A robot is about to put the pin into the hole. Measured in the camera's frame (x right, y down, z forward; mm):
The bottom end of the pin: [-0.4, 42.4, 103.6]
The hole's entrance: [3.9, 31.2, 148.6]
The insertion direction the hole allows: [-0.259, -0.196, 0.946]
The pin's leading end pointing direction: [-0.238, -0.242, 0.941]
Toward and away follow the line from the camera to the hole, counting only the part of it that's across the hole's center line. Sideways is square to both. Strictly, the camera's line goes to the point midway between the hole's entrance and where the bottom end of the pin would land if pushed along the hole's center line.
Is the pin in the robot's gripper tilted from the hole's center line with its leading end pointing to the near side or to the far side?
Near side
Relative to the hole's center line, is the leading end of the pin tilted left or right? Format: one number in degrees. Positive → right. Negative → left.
2.3
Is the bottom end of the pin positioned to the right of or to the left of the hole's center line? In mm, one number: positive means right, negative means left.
-15.2
